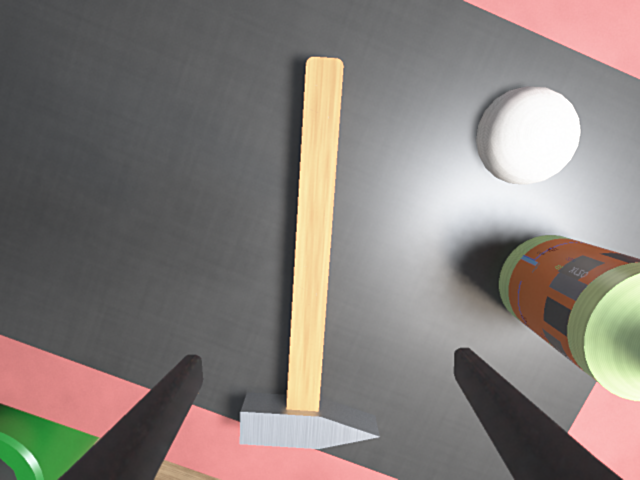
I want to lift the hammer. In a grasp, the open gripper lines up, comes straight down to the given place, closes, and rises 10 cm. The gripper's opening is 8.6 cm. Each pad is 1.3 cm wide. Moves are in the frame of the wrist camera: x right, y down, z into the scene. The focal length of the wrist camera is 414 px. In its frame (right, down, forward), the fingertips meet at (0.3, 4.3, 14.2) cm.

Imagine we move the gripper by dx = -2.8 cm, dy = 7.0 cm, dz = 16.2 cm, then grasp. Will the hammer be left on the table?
No

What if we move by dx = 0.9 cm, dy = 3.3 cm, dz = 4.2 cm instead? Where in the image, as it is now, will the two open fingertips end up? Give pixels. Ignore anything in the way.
(249, 414) and (443, 410)

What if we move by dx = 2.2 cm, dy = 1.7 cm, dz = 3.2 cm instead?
(275, 384) and (480, 379)

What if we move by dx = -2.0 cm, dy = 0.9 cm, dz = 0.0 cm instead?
(143, 394) and (394, 388)

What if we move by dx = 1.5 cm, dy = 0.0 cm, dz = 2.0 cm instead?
(254, 353) and (475, 347)

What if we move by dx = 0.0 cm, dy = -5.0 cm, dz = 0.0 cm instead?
(202, 223) and (453, 216)

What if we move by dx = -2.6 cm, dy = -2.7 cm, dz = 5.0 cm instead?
(178, 277) and (363, 272)

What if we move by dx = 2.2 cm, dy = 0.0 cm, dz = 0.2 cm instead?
(267, 367) and (515, 361)
